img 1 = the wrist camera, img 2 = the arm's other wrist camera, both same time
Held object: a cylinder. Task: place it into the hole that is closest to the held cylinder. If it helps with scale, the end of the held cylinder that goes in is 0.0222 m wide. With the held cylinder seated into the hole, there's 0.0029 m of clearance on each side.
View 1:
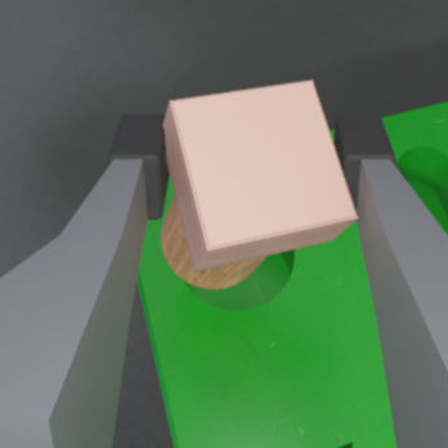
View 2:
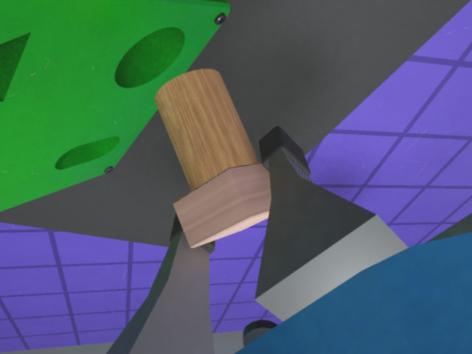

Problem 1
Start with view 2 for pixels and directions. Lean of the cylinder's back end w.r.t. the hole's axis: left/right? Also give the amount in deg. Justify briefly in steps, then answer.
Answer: Tip at (188, 89)
30 mm back along its center line: (225, 175)
If it were straight, that would be at (247, 163)
The difference has a component of 24.7 px left
At about 3.3 px/mm, that's 24.7 / 3.3 = 7.5 mm
Its back end leans asin(7.5 / 30) = 14° that way, so its tip points right
=> 14 degrees left

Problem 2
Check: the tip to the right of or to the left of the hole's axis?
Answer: right

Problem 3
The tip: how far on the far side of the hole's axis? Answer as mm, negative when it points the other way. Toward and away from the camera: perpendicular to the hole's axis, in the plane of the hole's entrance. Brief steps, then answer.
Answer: View 2: tip at (188, 89), hole at (151, 59)
View 1: tip at (212, 237), hole at (236, 253)
Let g be the gap along the axis, d the offset away from view 2's camera, and s the offset to the right in view 2
s ≈ 3.4 mm
In view 2 it looks 13.8 mm out along the axis: 0.9 g + 0.44 d - 0.01 s = 13.8
In view 1 it looks 3.6 mm out along the axis: 0.39 g + 0.87 d + 0.3 s = 3.6
Solving: g = 17.8 mm, d = -5.0 mm
=> -5.0

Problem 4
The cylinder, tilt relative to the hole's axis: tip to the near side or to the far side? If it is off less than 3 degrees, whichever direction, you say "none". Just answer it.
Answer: far side
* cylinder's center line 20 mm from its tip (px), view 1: (231, 208)
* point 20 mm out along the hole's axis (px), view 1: (235, 216)
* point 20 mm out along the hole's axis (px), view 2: (187, 105)
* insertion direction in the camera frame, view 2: [-0.61, -0.78, 0.11]
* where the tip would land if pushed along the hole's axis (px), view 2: (154, 46)
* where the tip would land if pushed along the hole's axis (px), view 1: (215, 269)

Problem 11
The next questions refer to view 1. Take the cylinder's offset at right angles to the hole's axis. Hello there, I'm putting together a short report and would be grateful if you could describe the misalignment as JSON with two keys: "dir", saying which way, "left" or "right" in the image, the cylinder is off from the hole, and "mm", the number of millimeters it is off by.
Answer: {"dir": "left", "mm": 5.1}

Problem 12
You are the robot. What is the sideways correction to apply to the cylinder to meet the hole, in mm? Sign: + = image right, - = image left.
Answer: +5.1 mm

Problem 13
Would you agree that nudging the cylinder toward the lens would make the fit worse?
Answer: Yes

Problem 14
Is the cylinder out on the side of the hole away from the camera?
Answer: No
